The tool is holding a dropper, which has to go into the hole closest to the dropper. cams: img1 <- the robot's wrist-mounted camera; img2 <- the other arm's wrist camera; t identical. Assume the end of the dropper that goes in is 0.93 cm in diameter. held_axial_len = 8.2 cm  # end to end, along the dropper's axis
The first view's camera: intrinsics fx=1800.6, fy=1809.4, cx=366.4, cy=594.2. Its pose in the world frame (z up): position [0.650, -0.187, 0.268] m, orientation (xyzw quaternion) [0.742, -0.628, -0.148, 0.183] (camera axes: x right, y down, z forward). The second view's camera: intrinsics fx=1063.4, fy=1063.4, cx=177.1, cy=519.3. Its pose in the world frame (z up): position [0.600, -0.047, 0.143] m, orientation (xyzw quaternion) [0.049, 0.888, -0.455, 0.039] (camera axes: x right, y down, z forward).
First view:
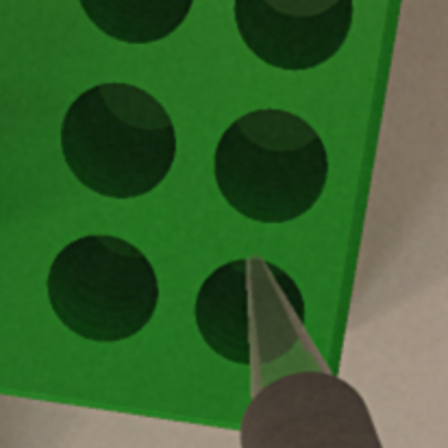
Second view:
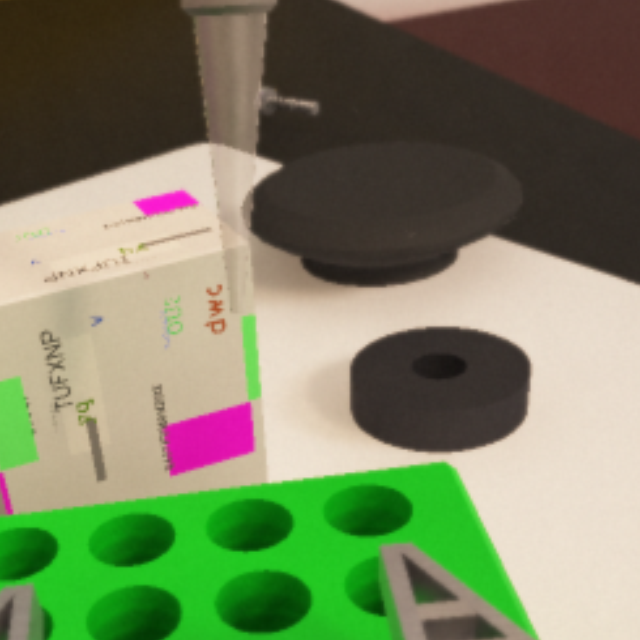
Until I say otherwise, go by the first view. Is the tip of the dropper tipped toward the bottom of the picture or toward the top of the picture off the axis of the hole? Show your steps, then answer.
Tip at [254, 262]
30 mm back along its center line: [292, 386]
If it were straight, that would be at [240, 357]
The difference has a component of 30.8 px toward the bottom of the picture
At about 10.11 px/mm, that's 30.8 / 10.11 = 3.0 mm
Its back end leans asin(3.0 / 30) = 6° that way, so its tip points toward the top of the picture
So: up
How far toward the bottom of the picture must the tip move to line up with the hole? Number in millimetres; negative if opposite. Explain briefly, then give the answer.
Tip at [254, 262], hole at [271, 166]
Gap along the axis ≈ 37.8 mm
Pushed straight in, it lands at [268, 174]
Its miss has a component of 8.1 px toward the bottom of the picture
Scale that way ≈ 7.9 px/mm
Offset = 8.1 / 7.9 = 1.0 mm
So: -1.0
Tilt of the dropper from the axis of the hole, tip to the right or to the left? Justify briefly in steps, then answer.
Tip at [254, 262]
30 mm back along its center line: [292, 386]
If it were straight, that would be at [240, 357]
The difference has a component of 50.5 px to the right
At about 10.64 px/mm, that's 50.5 / 10.64 = 4.7 mm
Its back end leans asin(4.7 / 30) = 9° that way, so its tip points to the left
So: left
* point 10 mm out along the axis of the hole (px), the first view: [267, 187]
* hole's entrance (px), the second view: [249, 524]
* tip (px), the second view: [237, 311]
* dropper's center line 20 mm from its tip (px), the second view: [233, 165]
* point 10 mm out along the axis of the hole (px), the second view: [244, 473]
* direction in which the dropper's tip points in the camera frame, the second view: [0.05, 0.90, 0.43]
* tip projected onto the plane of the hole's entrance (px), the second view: [256, 524]
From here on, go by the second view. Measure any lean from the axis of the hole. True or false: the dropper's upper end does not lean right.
false
